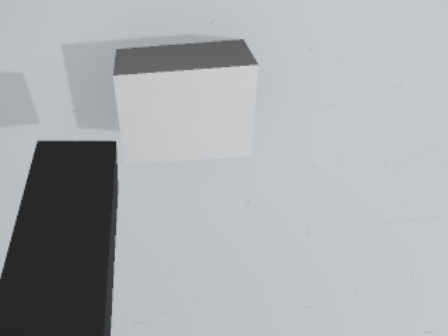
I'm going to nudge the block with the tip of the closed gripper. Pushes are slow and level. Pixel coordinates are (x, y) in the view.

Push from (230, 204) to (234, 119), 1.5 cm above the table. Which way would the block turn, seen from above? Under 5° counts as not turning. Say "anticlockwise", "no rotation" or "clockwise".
anticlockwise
